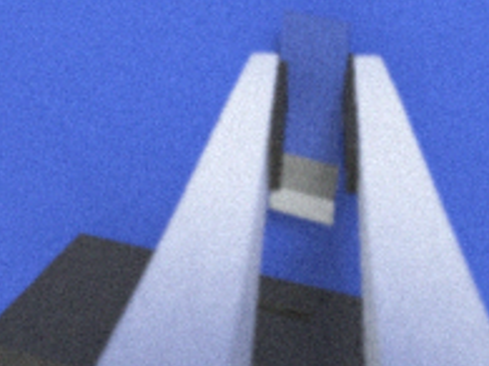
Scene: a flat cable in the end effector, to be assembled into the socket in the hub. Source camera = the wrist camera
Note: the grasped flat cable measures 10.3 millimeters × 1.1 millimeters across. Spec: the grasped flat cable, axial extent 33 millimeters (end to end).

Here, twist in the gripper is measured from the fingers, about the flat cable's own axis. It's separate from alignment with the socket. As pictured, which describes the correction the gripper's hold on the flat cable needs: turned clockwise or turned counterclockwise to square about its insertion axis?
It needs to be turned counterclockwise.
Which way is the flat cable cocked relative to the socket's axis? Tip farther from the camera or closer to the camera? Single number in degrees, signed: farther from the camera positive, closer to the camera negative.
0
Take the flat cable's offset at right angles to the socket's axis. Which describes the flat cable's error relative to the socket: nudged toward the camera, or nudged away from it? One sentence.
It's nudged toward the camera.
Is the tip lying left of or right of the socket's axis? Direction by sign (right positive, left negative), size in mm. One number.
3.7
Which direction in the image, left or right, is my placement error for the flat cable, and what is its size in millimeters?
Right, 3.7 mm
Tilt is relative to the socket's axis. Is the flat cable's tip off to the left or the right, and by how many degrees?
The left, 3°
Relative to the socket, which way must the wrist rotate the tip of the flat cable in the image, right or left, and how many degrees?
Right, 3 degrees
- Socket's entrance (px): (277, 308)
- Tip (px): (301, 214)
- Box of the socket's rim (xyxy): [241, 296, 313, 321]
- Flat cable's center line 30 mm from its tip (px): (315, 35)
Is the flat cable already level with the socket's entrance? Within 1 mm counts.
No
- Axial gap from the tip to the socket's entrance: 18.1 mm
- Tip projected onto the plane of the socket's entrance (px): (300, 314)
